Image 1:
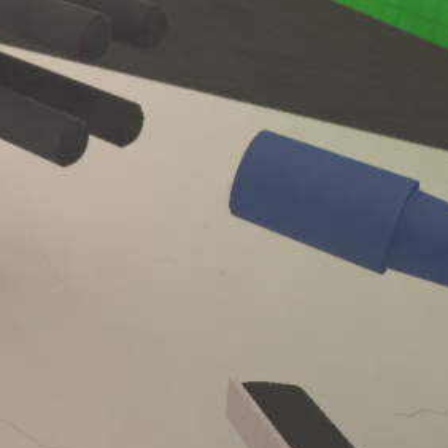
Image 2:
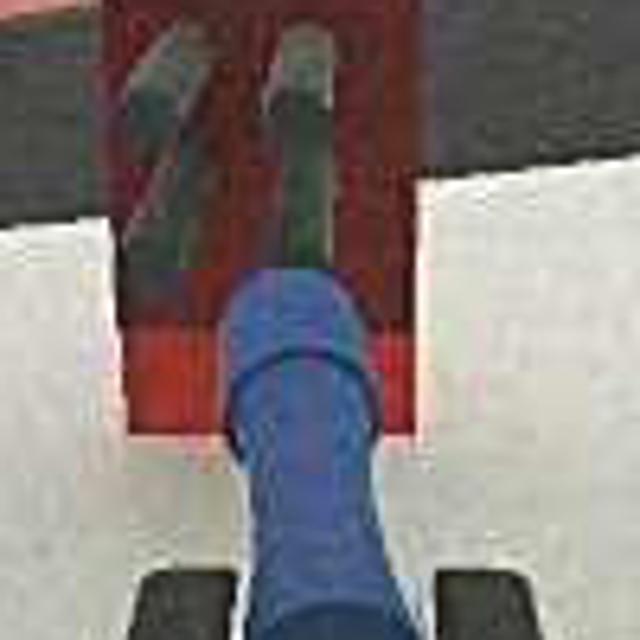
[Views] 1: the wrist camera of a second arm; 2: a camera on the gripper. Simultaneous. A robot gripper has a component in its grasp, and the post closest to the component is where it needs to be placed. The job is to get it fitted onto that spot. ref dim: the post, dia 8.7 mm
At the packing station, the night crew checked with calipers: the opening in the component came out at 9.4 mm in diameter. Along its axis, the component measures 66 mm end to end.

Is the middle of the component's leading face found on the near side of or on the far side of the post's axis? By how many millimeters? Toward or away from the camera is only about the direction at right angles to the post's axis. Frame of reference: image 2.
0 mm
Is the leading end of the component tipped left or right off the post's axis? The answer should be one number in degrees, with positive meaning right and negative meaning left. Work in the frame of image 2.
-5
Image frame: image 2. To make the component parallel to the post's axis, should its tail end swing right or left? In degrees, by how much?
left, 5°
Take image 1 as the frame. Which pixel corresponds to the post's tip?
[134, 127]
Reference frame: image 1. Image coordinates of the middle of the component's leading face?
[248, 172]
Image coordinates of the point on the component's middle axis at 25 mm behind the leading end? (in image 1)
[412, 232]
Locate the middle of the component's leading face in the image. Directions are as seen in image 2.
[290, 332]
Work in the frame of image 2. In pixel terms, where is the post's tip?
[295, 268]
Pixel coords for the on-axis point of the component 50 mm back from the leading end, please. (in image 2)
[320, 560]
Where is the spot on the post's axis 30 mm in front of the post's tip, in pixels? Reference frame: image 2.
[284, 361]
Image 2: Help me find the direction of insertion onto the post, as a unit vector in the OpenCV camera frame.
[0.00, -0.21, 0.98]
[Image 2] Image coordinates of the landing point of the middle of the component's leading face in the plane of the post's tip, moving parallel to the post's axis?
[298, 268]
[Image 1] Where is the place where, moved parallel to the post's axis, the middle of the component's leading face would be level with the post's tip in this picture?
[135, 127]
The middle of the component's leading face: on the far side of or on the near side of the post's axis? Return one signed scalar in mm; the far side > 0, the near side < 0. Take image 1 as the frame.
0
